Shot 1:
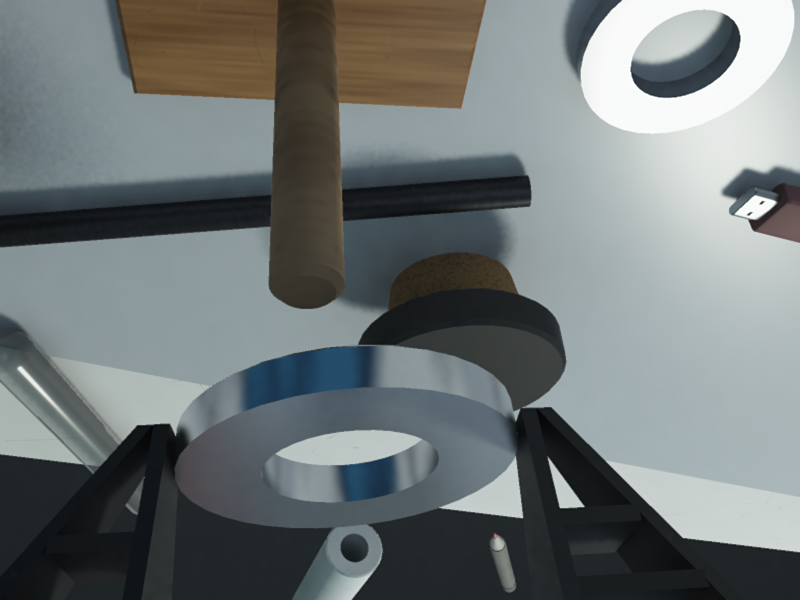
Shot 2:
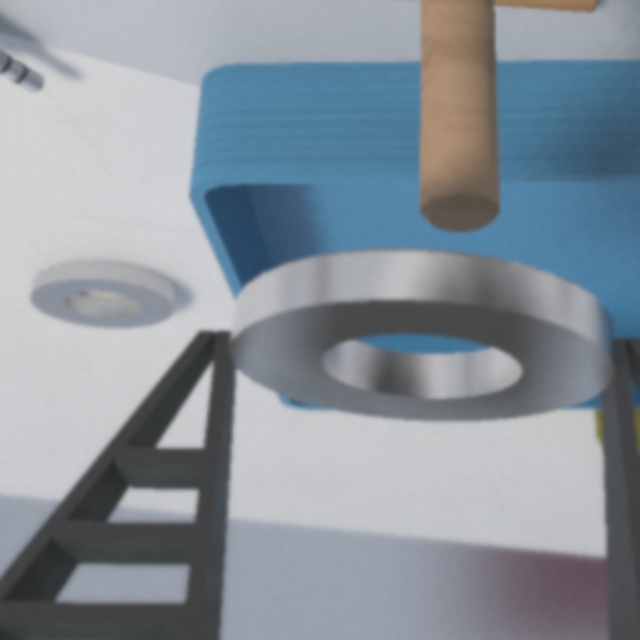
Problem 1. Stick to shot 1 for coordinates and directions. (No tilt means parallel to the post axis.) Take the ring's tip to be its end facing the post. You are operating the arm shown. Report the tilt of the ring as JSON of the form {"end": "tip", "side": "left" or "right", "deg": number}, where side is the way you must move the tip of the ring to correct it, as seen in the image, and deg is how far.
{"end": "tip", "side": "right", "deg": 3}

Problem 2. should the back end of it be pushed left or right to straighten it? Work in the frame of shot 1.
left

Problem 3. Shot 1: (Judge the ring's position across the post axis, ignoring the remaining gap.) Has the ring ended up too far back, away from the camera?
Yes

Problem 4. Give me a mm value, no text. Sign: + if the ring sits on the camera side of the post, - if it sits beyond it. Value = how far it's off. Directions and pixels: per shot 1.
-6.2

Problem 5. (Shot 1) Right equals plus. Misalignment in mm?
4.0 mm

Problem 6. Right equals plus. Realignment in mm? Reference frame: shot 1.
-4.0 mm
